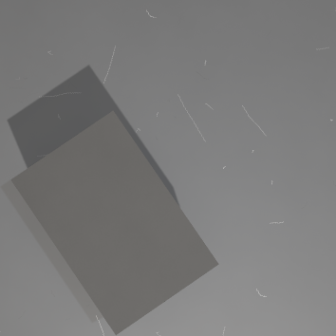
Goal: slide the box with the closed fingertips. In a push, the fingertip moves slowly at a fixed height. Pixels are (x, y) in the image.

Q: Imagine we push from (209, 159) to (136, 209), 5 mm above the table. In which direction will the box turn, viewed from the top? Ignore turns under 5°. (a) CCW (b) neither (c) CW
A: b
